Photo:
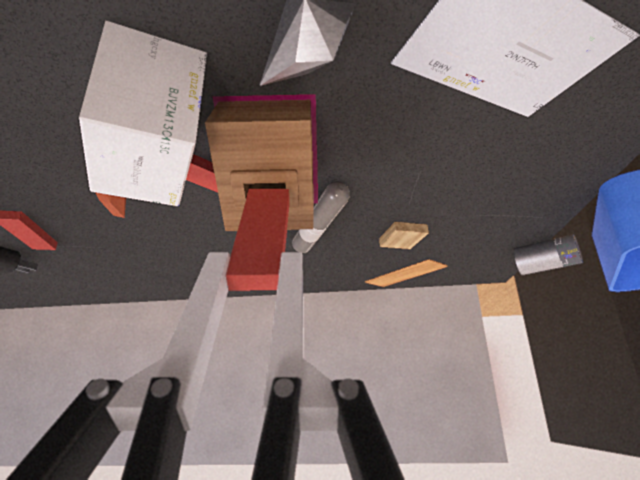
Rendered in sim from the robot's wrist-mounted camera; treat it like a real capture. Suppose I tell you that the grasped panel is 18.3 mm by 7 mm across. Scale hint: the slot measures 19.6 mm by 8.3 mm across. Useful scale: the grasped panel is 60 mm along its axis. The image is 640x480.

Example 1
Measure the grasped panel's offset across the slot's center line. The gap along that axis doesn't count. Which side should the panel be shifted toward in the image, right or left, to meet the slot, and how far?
Left, 2 mm

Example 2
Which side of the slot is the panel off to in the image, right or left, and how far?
Right, 2 mm
